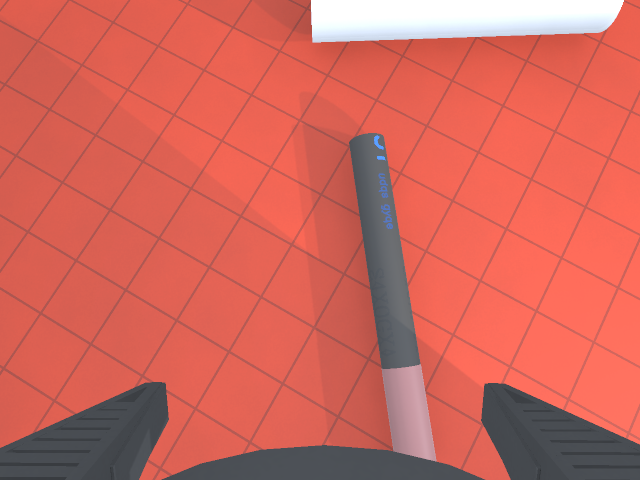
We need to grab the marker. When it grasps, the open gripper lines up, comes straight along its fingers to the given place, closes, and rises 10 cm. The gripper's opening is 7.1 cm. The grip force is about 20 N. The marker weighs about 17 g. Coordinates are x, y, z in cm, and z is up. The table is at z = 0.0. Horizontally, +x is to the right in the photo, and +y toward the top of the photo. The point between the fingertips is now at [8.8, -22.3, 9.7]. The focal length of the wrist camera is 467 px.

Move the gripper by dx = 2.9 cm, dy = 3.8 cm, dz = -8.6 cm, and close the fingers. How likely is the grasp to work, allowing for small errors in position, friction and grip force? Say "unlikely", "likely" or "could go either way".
could go either way

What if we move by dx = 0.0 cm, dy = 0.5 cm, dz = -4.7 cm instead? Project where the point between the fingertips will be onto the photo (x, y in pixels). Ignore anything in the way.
[324, 363]

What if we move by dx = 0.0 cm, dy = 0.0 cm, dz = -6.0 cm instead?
[324, 377]

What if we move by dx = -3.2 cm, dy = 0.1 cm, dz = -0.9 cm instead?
[195, 391]

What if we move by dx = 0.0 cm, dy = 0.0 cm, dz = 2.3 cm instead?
[324, 420]
